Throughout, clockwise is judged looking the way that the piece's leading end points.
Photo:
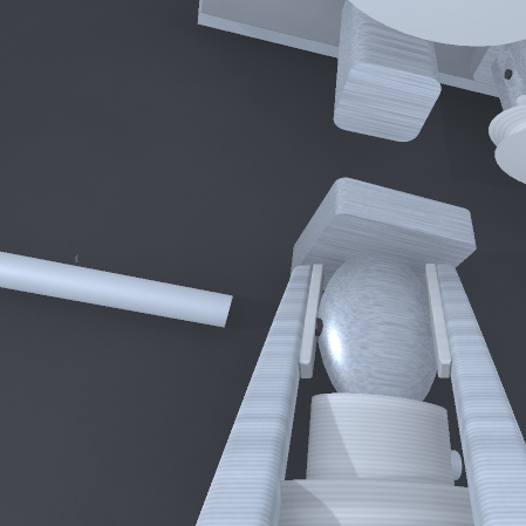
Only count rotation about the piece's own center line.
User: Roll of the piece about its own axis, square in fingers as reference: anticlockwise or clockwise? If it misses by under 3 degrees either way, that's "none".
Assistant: Clockwise
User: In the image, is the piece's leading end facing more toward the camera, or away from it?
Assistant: Away
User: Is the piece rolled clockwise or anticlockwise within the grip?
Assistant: Clockwise
